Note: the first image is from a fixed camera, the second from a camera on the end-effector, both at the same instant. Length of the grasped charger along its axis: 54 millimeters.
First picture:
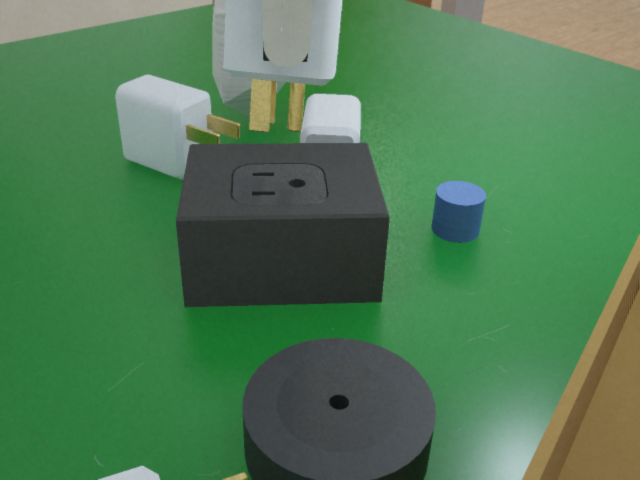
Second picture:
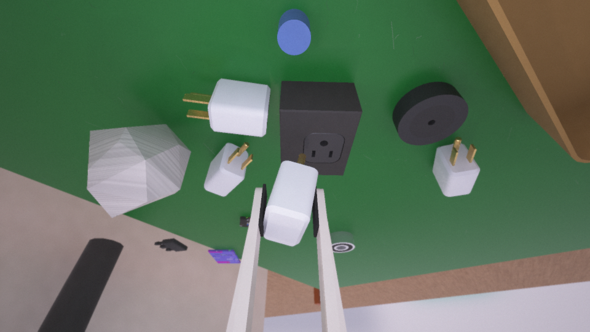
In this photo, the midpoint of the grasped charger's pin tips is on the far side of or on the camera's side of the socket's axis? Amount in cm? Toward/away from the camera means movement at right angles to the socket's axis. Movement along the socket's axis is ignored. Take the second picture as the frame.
Camera's side, 0.19 cm
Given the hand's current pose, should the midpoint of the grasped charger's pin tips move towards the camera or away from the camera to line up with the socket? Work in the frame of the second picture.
Away
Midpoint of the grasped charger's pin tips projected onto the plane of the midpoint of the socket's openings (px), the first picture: (277, 160)
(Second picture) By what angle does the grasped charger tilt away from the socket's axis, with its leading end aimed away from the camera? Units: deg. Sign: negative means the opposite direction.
5.7
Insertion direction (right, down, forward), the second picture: [0.00, -0.77, 0.64]
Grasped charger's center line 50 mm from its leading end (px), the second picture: (284, 224)
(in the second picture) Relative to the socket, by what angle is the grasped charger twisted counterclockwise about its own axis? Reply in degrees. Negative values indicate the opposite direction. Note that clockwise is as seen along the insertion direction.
-9.0
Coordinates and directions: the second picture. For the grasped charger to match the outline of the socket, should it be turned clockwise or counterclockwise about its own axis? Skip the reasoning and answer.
Counterclockwise
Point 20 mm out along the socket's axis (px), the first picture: (278, 126)
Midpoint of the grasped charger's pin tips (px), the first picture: (277, 128)
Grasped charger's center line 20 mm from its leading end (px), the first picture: (281, 68)
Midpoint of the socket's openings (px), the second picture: (322, 149)
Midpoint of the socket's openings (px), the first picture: (279, 183)
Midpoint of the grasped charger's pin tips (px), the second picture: (300, 161)
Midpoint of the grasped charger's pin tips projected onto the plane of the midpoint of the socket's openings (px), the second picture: (300, 148)
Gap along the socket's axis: 1.20 cm
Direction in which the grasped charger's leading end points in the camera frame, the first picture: [-0.09, 0.93, 0.37]
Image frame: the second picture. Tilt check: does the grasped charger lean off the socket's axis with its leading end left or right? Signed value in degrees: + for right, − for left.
10.7
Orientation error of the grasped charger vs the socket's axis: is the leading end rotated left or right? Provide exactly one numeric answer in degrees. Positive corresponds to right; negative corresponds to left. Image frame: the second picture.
10.7
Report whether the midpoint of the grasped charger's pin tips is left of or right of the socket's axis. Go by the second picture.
Left
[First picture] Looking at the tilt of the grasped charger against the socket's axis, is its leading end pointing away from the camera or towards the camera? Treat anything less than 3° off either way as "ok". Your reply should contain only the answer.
Towards
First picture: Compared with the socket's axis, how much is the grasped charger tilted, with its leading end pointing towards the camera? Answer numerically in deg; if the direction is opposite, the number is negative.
11.4
